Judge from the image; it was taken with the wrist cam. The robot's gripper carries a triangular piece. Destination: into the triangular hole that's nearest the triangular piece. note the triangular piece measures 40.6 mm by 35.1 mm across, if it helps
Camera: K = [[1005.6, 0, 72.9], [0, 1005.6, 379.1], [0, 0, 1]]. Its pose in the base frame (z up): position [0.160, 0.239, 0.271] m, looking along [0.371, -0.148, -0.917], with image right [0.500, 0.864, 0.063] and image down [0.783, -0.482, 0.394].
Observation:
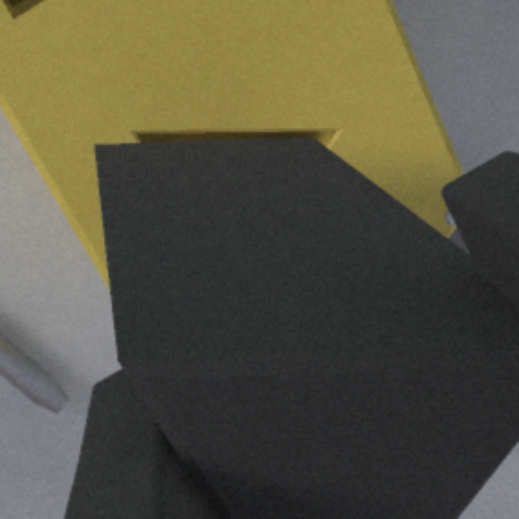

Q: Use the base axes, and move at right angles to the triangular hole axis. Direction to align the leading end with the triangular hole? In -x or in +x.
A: +x

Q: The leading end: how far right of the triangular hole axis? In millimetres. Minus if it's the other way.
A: -10.2

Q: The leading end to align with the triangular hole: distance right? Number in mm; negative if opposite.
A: +10.2

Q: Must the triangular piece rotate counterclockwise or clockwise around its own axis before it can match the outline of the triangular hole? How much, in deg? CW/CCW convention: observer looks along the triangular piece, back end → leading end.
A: clockwise, 2 degrees

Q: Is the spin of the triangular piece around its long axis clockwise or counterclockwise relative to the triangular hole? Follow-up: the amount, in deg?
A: counterclockwise, 2 degrees

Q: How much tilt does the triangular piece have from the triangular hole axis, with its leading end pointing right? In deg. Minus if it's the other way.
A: +4

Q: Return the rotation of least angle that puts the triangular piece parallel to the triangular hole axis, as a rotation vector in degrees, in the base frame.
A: [-3, 2, 0]

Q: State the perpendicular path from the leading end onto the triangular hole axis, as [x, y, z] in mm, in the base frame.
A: [7.0, 7.8, 0.0]

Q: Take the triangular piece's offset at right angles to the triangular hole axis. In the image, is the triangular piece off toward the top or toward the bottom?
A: Top

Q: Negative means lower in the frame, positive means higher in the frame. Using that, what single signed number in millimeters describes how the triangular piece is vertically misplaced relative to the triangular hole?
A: +2.2 mm

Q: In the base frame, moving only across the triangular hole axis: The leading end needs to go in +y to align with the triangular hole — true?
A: yes

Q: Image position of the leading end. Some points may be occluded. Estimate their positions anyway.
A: (201, 202)

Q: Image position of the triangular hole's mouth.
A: (234, 191)

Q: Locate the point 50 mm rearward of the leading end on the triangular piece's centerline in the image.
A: (242, 280)

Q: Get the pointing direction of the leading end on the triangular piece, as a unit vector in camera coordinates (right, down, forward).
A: [0.00, -0.39, 0.92]

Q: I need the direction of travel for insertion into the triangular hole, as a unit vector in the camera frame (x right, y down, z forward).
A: [-0.06, -0.39, 0.92]

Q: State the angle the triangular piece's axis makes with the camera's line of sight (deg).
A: 15 degrees

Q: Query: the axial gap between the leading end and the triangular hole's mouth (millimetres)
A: 18.3 mm

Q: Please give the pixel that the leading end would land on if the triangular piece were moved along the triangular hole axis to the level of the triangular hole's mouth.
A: (185, 181)

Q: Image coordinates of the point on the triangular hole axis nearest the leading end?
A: (254, 212)
